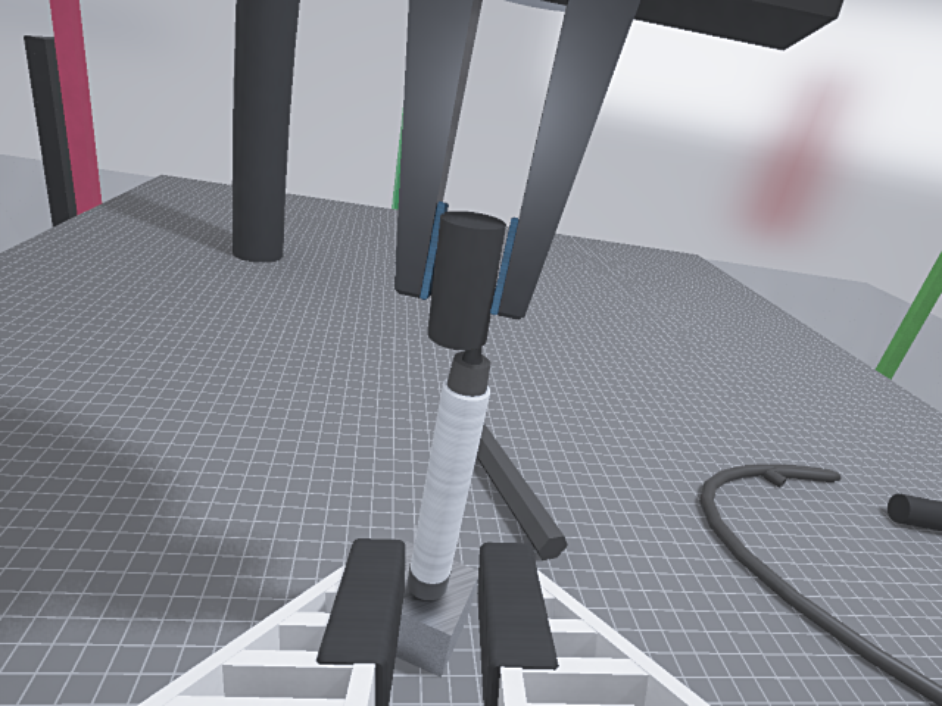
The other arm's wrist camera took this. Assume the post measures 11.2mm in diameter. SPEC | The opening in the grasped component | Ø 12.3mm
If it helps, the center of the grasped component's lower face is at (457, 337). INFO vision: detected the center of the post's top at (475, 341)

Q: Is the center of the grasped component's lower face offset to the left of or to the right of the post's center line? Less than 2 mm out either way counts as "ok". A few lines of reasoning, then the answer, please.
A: Leading end at (457, 337), post at (475, 341)
Gap along the axis ≈ 0.5 mm
Pushed straight on, it lands at (456, 338)
Its miss has a component of 19.3 px left
Scale that way ≈ 3.79 px/mm
Offset = 19.3 / 3.79 = 5.1 mm
Answer: Left

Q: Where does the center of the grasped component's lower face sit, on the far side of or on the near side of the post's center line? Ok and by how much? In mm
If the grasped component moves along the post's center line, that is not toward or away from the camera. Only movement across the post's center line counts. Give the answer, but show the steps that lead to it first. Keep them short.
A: Leading end at (457, 337), post at (475, 341)
Gap along the axis ≈ 0.5 mm
Pushed straight on, it lands at (456, 338)
Its miss has a component of 0.7 px to the near side
Scale that way ≈ 1.56 px/mm
Offset = 0.7 / 1.56 = 0.4 mm
Answer: Near side, 0.4 mm
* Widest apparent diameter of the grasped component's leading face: 60 px
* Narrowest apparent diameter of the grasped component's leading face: 26 px
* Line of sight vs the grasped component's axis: 65°
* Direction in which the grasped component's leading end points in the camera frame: [-0.13, 0.88, 0.46]
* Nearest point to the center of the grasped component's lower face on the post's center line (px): (476, 340)
